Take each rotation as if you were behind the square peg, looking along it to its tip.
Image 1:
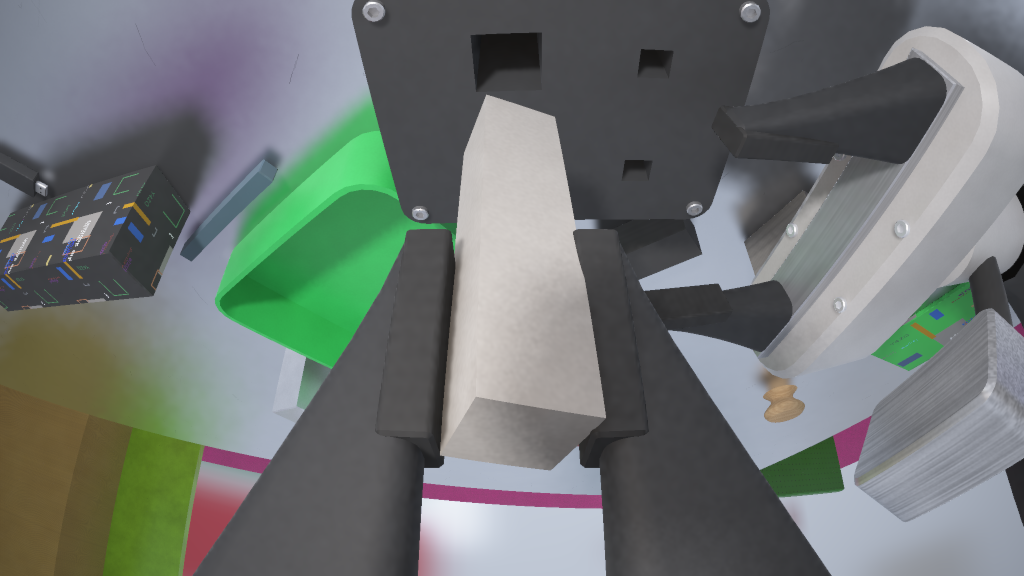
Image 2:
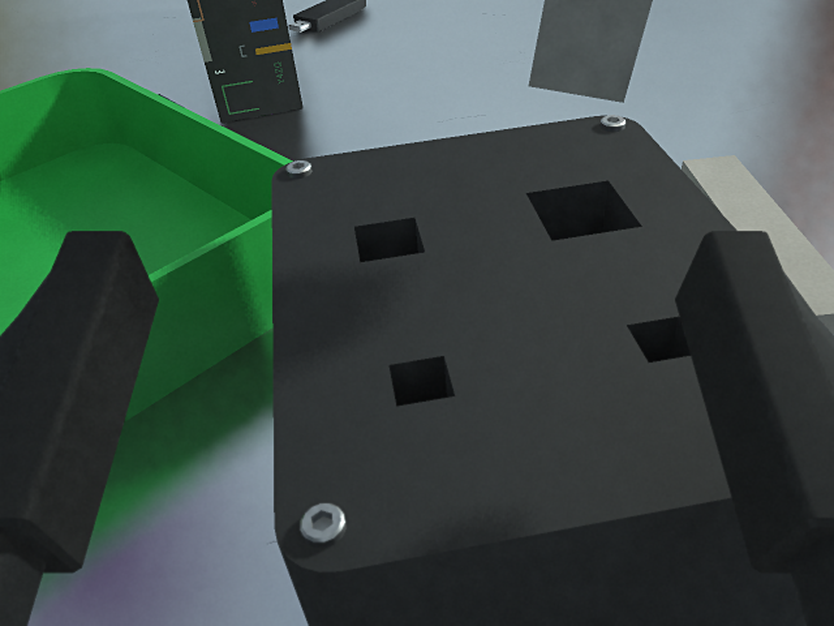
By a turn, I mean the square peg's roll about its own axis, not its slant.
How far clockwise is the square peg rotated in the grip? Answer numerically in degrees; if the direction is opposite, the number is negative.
+21
